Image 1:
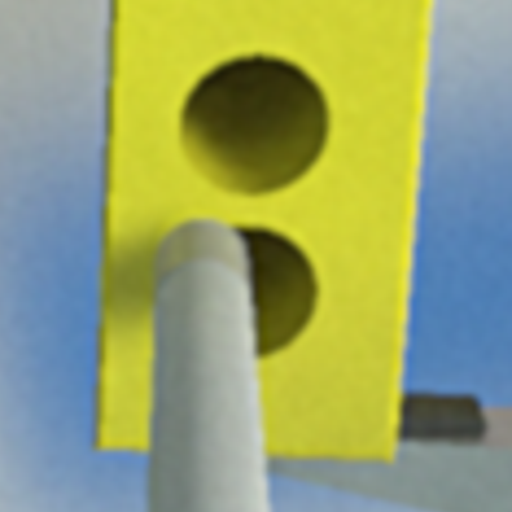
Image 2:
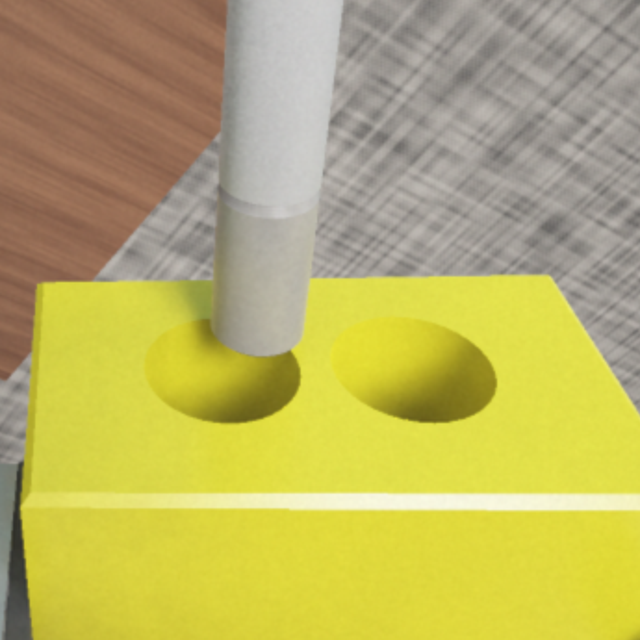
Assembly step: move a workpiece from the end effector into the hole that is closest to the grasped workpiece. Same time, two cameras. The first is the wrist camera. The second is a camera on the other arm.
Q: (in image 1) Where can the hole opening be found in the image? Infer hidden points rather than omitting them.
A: (243, 293)

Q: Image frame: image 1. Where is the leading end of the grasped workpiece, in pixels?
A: (200, 256)

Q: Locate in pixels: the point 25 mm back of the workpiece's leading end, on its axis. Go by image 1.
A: (202, 348)

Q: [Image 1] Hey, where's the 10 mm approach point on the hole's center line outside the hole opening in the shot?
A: (246, 328)

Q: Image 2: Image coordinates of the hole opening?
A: (221, 367)

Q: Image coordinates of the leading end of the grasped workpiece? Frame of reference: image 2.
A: (255, 335)

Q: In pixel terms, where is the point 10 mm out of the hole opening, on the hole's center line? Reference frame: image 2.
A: (228, 263)

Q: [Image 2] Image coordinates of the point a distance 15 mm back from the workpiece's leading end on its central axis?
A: (269, 174)

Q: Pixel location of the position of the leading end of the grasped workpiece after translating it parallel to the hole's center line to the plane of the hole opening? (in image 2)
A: (255, 336)

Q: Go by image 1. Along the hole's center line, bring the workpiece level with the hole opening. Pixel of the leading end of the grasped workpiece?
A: (200, 256)

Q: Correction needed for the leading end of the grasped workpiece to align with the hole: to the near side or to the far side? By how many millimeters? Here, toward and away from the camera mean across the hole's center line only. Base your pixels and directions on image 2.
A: 4.1 mm to the near side

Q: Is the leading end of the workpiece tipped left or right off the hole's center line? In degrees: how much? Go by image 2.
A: 0 deg

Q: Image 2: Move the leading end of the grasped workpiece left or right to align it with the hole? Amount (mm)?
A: 2.4 mm left

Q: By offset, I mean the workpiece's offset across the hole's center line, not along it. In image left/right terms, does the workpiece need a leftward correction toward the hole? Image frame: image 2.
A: Yes
